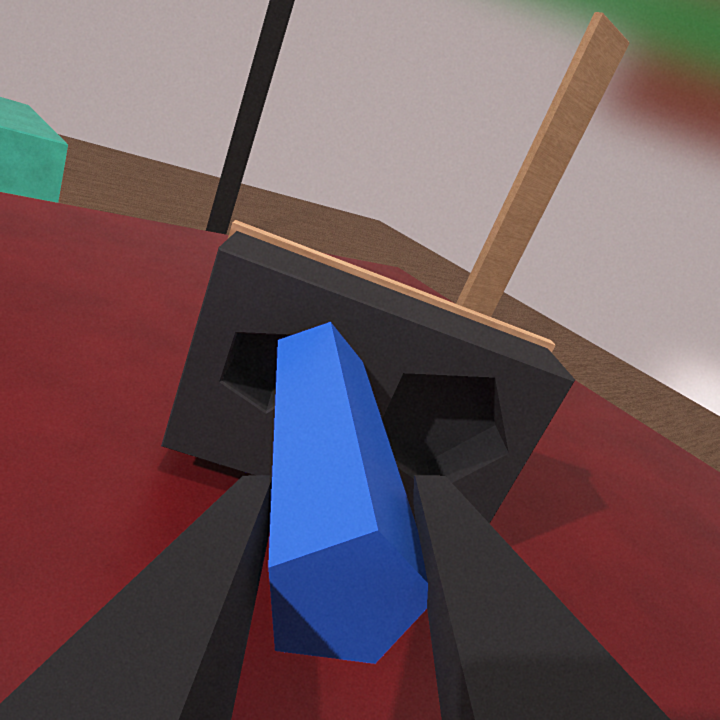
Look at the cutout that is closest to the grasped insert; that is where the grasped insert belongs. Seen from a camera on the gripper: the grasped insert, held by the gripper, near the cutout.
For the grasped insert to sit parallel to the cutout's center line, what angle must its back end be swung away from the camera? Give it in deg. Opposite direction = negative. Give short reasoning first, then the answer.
If it were straight, the grasped insert would be seen about 24° from end-on
It's seen about 23° from end-on
Its back end leans 24 - 23 = 1° nearer to the camera, so its tip points further from the camera
=> 1
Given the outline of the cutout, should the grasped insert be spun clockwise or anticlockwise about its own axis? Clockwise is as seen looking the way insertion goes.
Clockwise
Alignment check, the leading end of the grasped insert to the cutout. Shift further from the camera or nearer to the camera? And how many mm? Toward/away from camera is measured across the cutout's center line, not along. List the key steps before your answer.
Tip at [317, 364], cutout at [265, 370]
Gap along the axis ≈ 12.2 mm
Pushed straight in, it lands at [319, 348]
Its miss has a component of 34.1 px nearer to the camera
Scale that way ≈ 2.81 px/mm
Offset = 34.1 / 2.81 = 12.1 mm
=> 12.1 mm further
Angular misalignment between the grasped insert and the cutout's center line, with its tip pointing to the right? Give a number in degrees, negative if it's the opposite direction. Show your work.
Tip at [317, 364]
50 mm back along its center line: [328, 452]
If it were straight, that would be at [303, 455]
The difference has a component of 23.3 px to the right
At about 4.55 px/mm, that's 23.3 / 4.55 = 5.1 mm
Its back end leans asin(5.1 / 50) = 6° that way, so its tip points to the left
=> -6
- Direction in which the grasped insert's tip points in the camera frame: [-0.12, -0.38, 0.92]
